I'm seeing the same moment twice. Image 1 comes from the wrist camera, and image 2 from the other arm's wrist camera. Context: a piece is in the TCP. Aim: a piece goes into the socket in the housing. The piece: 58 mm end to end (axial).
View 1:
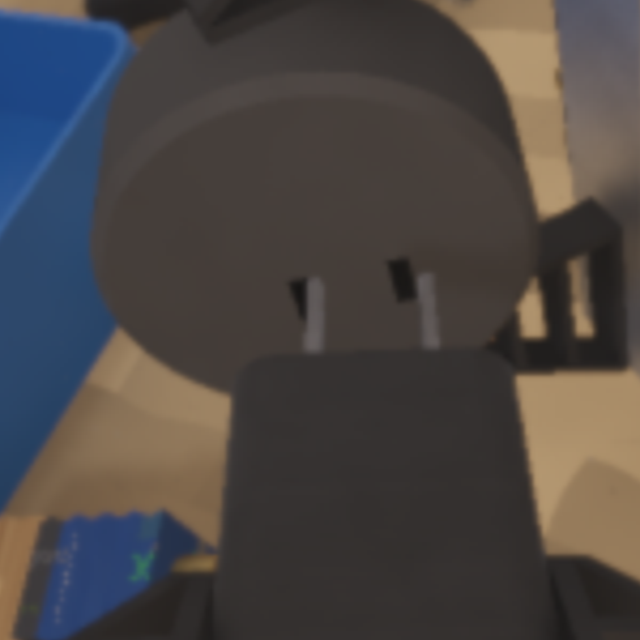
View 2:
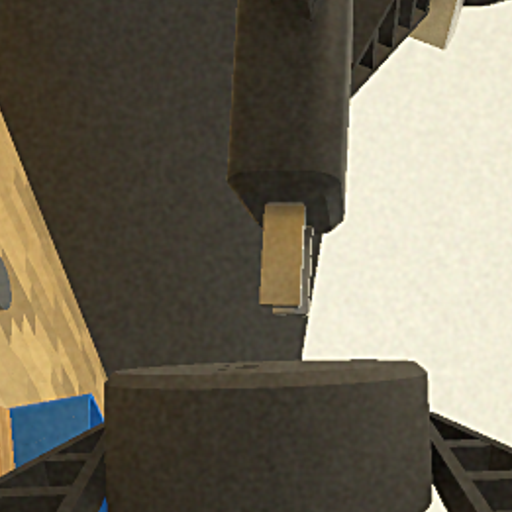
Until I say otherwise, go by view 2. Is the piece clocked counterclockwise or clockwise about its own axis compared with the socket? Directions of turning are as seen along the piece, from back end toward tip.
clockwise
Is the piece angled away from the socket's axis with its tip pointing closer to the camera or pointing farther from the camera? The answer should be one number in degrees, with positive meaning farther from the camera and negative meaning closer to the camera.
-2
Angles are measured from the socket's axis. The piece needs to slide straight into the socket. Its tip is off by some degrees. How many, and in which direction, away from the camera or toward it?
2 degrees, toward the camera.
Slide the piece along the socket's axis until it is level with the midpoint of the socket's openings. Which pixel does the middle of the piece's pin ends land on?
(287, 366)
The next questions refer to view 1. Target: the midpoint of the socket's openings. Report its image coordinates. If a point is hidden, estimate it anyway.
(353, 290)
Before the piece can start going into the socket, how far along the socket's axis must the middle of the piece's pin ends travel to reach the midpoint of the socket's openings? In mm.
9.1 mm
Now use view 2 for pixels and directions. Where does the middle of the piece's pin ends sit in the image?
(285, 312)
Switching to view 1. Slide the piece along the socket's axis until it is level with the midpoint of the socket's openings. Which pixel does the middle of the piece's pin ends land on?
(365, 242)
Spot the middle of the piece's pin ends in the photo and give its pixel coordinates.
(370, 295)
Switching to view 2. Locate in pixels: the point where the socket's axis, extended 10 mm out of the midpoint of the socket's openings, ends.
(241, 309)
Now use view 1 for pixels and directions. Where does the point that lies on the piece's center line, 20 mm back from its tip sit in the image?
(375, 420)
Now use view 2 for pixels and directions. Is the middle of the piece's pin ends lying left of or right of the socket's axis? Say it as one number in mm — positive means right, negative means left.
7.6
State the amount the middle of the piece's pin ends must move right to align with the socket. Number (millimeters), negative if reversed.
-7.6
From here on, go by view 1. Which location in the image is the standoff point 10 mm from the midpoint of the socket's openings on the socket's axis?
(359, 348)
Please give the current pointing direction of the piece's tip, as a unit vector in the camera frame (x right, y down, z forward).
[-0.03, -0.71, 0.71]
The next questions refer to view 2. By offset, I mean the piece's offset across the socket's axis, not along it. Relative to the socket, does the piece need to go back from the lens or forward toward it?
Back from the lens, 3.1 mm.
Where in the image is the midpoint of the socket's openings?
(243, 366)
